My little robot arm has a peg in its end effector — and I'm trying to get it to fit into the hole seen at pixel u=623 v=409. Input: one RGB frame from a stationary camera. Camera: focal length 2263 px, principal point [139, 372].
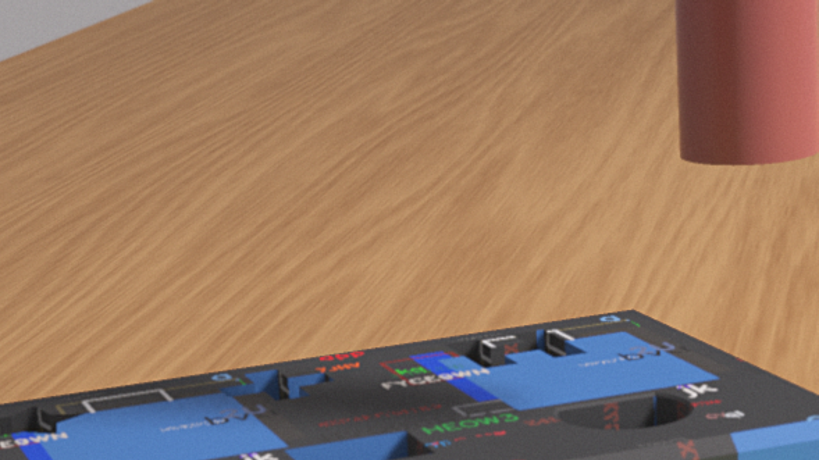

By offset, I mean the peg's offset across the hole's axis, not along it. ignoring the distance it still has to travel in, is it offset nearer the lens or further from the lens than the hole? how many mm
nearer the lens, 3.8 mm
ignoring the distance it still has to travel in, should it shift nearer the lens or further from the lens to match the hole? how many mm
further from the lens, 3.8 mm
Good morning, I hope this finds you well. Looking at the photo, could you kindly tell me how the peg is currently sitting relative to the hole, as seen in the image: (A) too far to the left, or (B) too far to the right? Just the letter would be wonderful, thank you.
B
